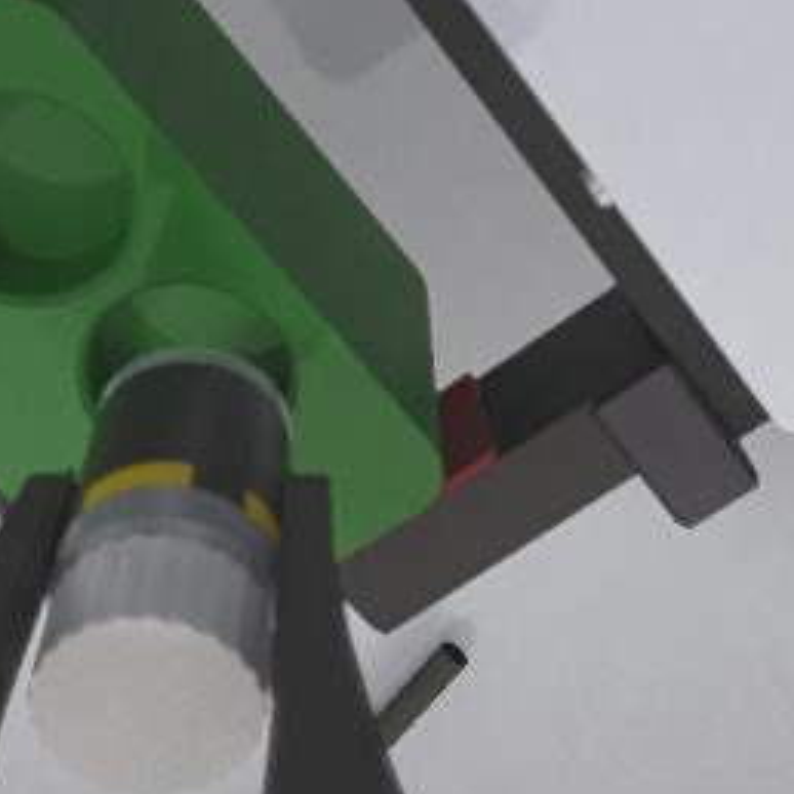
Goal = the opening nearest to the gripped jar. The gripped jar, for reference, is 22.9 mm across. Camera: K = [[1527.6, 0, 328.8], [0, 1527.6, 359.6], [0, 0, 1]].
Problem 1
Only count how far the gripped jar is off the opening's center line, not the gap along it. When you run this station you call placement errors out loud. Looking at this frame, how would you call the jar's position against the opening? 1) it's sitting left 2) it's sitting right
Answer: 2
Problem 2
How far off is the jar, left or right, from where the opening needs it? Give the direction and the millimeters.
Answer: 2 mm right
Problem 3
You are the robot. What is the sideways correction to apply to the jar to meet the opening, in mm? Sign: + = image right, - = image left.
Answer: -2 mm
